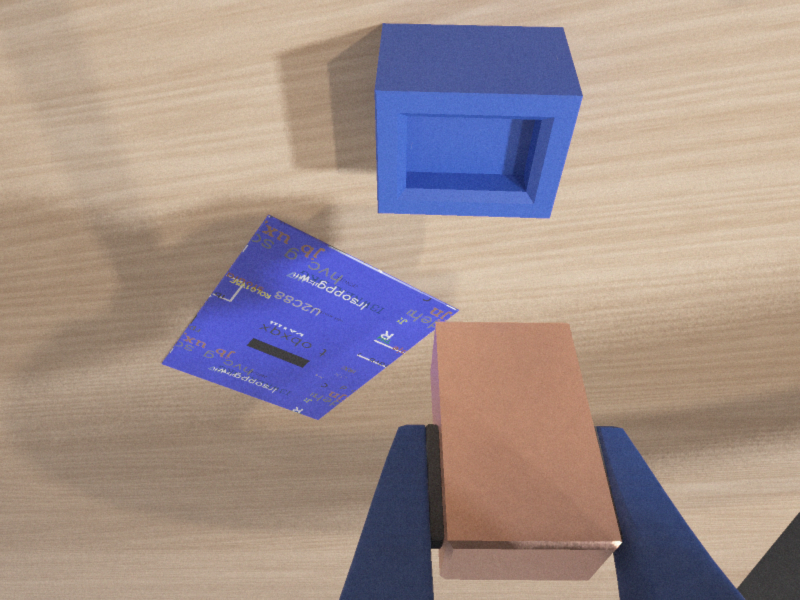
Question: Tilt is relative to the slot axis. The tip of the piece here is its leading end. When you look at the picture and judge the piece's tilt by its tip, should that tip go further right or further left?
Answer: The tip should go further right.
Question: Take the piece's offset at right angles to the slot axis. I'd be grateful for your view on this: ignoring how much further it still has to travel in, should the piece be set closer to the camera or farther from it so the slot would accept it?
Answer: closer
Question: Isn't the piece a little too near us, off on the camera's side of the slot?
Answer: No
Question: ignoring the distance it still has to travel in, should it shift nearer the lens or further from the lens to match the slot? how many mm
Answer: nearer the lens, 23.0 mm
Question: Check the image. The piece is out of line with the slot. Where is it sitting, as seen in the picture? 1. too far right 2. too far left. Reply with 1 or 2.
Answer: 1
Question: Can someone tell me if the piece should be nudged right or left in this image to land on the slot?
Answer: It should be nudged left.
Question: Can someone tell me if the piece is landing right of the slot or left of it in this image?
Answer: It's landing right of it.
